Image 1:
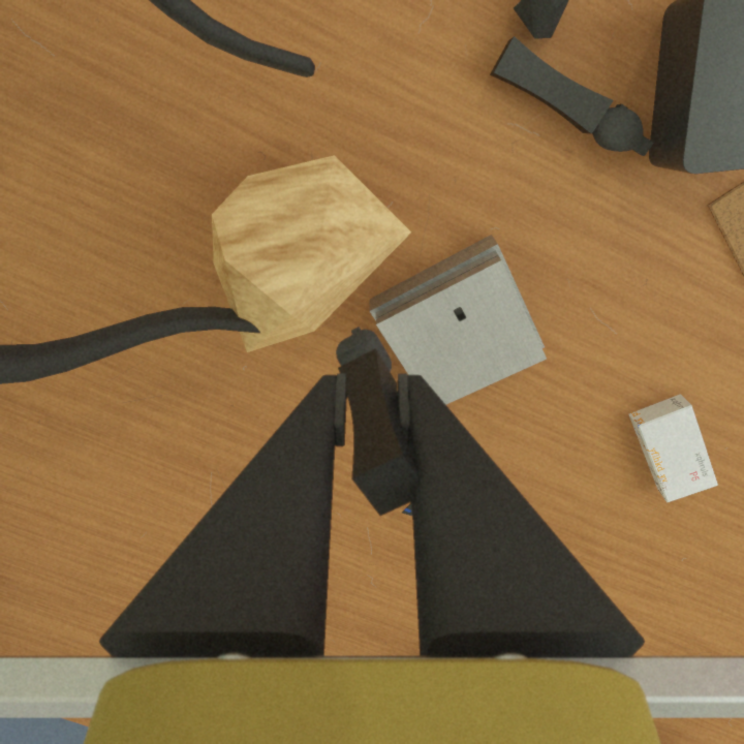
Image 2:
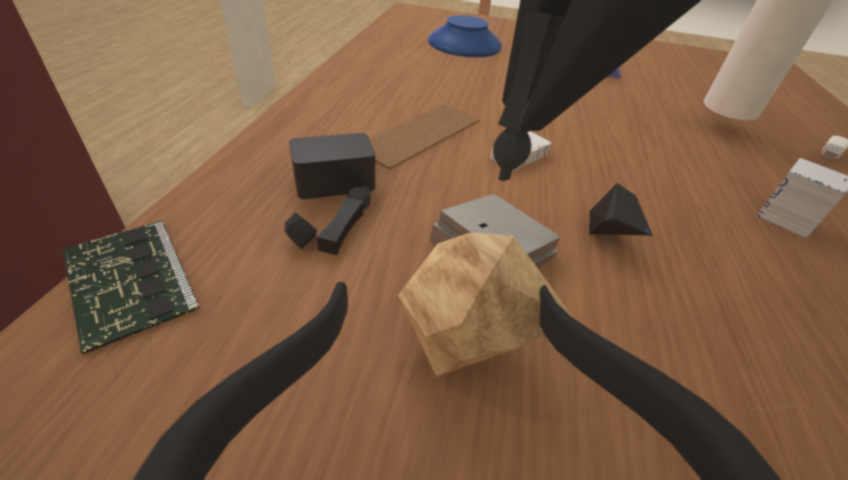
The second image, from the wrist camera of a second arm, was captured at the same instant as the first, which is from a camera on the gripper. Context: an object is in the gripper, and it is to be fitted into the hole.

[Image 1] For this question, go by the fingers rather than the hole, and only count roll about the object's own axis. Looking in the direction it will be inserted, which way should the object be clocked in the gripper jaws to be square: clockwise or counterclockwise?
Clockwise
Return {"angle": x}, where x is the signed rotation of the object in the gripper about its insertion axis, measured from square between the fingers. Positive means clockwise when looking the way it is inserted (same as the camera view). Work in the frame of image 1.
{"angle": -27}
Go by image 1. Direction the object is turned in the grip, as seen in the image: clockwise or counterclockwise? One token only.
counterclockwise
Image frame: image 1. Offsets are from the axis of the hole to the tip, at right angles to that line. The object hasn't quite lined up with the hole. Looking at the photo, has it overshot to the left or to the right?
It has overshot to the left.
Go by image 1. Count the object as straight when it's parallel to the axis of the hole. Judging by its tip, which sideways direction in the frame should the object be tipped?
Right
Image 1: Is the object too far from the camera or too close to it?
Too close to the camera, by 26.9 mm.
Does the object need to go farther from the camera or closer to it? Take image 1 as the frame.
Farther from the camera, by 26.9 mm.
